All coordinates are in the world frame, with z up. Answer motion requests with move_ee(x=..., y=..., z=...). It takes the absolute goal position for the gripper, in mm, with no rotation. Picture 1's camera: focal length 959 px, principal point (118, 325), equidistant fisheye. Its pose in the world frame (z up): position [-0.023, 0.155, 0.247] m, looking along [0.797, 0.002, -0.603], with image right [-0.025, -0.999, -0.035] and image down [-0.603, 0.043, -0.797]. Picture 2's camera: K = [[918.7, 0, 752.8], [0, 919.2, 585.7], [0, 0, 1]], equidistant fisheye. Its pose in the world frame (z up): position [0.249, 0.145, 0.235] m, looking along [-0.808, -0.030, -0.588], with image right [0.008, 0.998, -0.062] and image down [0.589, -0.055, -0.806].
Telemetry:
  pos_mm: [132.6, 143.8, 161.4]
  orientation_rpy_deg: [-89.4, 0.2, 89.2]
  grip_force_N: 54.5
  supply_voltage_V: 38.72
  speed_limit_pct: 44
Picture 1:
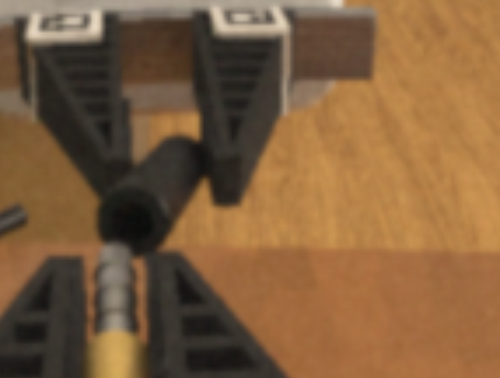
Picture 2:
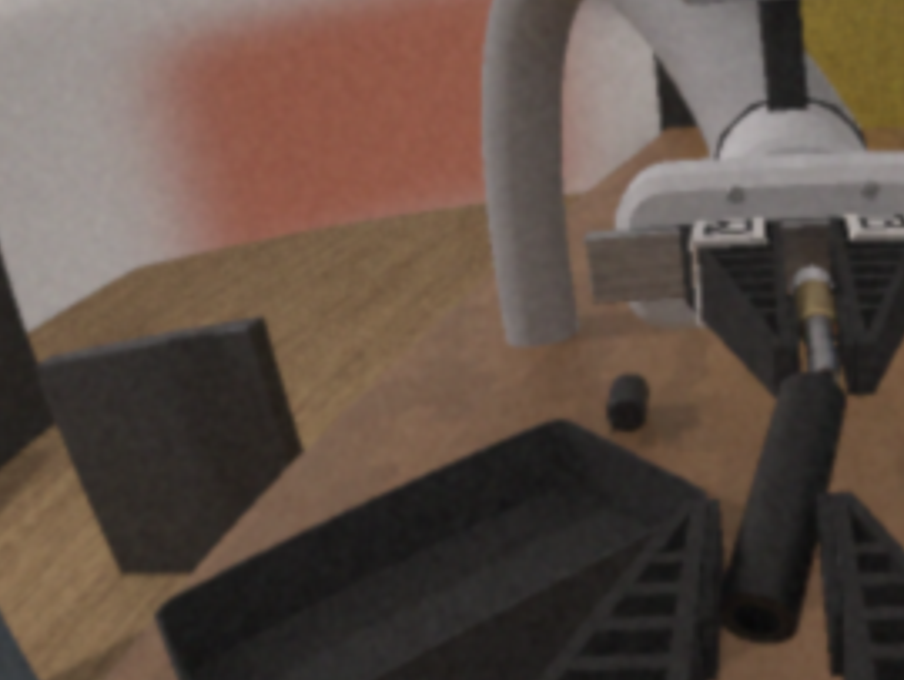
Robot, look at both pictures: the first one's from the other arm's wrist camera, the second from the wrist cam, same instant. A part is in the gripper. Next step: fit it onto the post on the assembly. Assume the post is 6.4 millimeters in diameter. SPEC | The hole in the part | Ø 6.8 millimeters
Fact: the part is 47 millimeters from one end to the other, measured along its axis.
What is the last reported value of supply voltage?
38.72 V
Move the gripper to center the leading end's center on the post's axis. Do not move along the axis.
move_ee(x=132.6, y=146.5, z=160.6)
